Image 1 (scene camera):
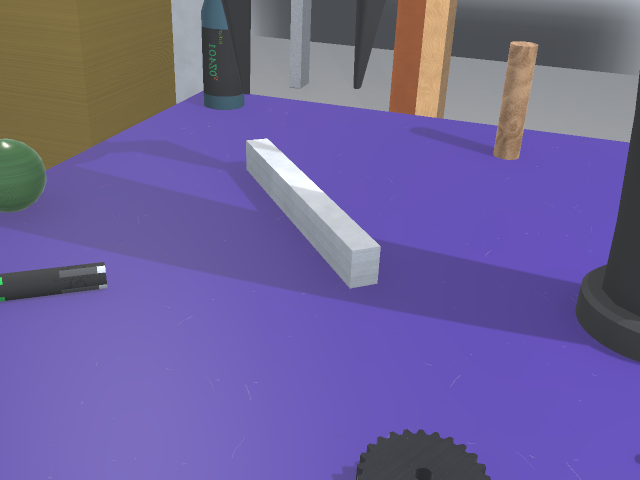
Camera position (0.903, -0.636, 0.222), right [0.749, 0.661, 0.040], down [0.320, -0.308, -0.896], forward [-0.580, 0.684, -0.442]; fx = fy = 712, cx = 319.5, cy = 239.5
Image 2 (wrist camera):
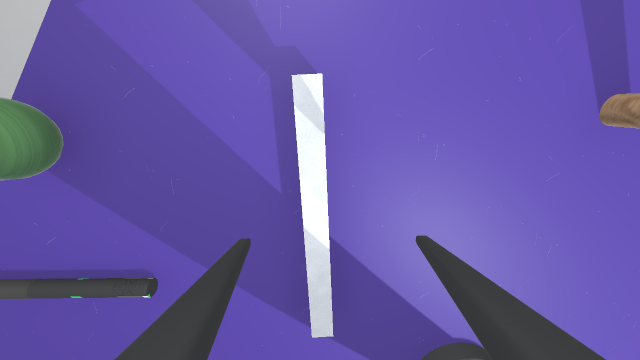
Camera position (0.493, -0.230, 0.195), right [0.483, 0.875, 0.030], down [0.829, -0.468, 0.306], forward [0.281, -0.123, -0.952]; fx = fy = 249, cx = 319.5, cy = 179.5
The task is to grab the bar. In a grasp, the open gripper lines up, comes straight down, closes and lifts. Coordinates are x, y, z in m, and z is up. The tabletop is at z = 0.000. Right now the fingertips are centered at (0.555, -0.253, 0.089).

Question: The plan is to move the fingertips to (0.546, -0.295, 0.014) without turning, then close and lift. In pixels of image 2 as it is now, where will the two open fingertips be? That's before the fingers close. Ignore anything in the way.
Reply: (221, 204) and (325, 202)

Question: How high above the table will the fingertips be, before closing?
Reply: 0.014 m

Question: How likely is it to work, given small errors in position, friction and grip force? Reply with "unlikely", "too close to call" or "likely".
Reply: too close to call

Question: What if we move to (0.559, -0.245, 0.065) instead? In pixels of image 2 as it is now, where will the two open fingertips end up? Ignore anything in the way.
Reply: (275, 218) and (414, 216)

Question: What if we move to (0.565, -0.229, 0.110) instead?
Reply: (302, 262) and (499, 258)

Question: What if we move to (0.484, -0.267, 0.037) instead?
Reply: (186, 117) and (319, 116)

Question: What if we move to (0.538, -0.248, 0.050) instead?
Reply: (256, 182) and (387, 180)

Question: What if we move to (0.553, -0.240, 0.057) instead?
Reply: (280, 200) and (414, 198)

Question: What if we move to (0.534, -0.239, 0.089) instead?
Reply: (251, 192) and (427, 190)

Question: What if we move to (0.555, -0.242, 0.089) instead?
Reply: (270, 231) and (437, 228)

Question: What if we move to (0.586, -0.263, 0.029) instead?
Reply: (280, 236) and (387, 234)
